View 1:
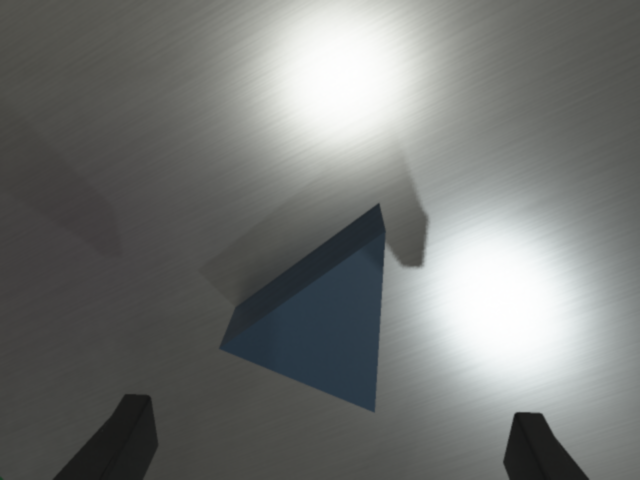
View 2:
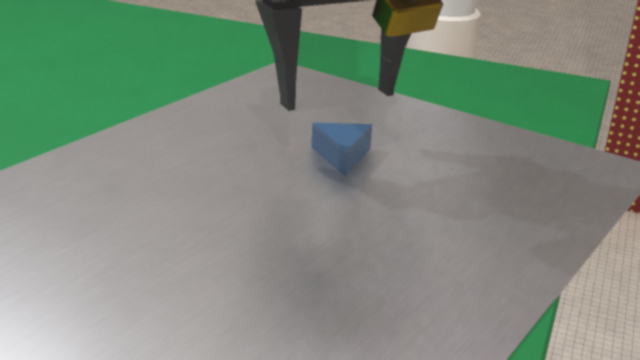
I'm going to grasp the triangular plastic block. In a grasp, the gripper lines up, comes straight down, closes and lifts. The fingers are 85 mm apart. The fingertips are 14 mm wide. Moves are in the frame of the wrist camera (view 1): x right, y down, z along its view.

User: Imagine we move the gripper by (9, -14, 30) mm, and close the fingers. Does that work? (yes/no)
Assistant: yes

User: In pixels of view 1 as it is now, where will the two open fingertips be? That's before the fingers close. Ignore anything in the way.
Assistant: (217, 338) and (496, 349)

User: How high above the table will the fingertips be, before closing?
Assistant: 15 mm
